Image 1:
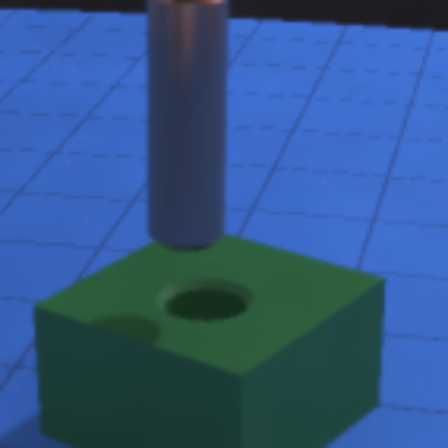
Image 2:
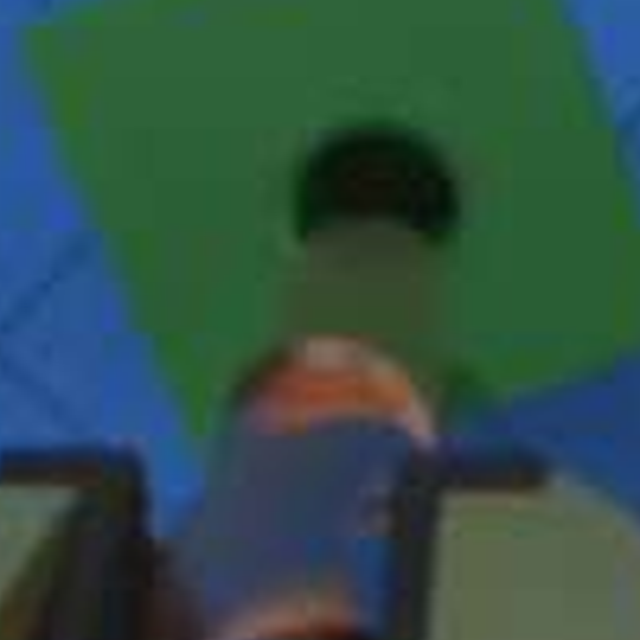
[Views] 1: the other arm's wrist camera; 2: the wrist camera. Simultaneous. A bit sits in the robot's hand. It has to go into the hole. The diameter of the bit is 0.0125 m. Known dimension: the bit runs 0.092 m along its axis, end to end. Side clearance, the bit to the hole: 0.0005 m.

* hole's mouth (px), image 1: x=205, y=299
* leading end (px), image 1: x=185, y=239
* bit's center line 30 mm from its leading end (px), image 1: x=187, y=57
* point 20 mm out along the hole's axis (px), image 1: x=204, y=185
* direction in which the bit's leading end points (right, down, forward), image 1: [0.02, 0.90, 0.44]
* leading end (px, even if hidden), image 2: x=367, y=294
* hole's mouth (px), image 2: x=375, y=216
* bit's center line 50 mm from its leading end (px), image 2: x=308, y=493
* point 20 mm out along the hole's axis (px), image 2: x=358, y=274
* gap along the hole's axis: 12 mm
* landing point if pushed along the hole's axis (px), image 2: x=376, y=259
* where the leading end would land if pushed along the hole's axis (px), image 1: x=186, y=304

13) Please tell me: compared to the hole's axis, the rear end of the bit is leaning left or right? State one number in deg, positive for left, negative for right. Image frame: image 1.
-1

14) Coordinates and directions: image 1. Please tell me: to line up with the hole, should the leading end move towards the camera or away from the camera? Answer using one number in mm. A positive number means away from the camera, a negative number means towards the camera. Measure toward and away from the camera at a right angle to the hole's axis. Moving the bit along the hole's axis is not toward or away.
+2

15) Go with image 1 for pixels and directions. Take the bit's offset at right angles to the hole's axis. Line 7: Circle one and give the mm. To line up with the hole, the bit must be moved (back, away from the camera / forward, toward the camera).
Back, away from the camera, 2 mm

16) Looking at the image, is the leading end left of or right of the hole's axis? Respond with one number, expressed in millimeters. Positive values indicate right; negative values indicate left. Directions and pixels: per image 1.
-3

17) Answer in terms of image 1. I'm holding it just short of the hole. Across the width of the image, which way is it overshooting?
To the left.

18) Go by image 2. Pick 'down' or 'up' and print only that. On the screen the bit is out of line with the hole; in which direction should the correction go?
up

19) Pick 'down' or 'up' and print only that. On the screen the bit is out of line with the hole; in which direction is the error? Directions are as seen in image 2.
down

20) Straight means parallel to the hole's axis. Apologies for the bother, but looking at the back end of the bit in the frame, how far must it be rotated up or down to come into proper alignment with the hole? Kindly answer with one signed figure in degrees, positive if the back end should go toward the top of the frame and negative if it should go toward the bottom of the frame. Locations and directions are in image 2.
-2°

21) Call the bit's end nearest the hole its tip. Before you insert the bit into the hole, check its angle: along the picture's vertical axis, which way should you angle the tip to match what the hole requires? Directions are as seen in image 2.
Up
